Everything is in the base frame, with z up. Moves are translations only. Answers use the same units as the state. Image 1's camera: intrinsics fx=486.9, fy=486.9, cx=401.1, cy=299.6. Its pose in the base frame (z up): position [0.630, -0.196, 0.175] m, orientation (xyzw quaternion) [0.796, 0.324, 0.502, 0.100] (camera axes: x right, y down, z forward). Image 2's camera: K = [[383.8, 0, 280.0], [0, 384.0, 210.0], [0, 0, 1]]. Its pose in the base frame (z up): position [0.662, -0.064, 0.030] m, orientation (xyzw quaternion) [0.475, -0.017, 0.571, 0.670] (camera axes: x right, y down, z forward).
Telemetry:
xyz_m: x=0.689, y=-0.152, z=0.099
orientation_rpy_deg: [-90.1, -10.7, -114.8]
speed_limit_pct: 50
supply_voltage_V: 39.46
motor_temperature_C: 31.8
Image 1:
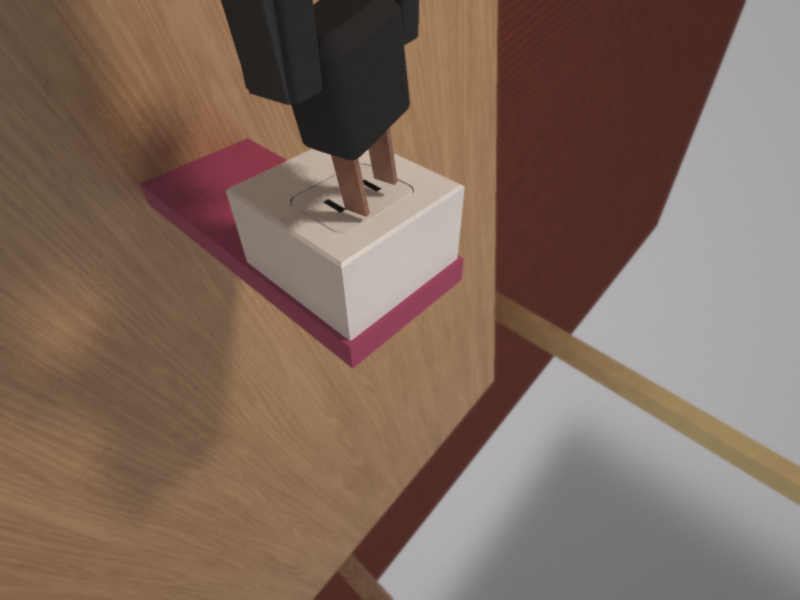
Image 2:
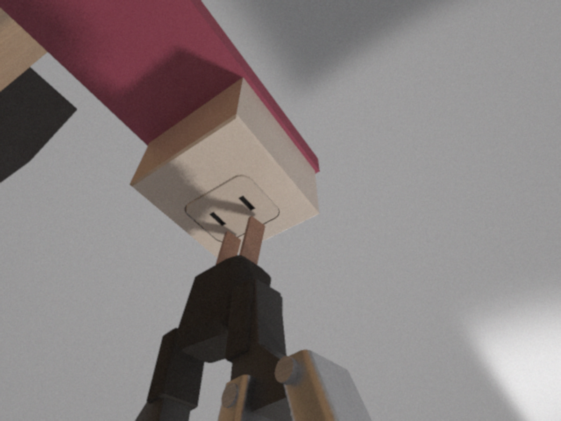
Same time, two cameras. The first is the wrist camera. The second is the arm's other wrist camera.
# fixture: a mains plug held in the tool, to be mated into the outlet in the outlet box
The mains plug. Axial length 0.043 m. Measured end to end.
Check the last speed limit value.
50%
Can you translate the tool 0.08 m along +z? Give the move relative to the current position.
x=0.000, y=0.000, z=0.080
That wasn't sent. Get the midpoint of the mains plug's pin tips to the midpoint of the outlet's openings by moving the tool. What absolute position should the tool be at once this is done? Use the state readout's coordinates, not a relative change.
x=0.691, y=-0.153, z=0.092
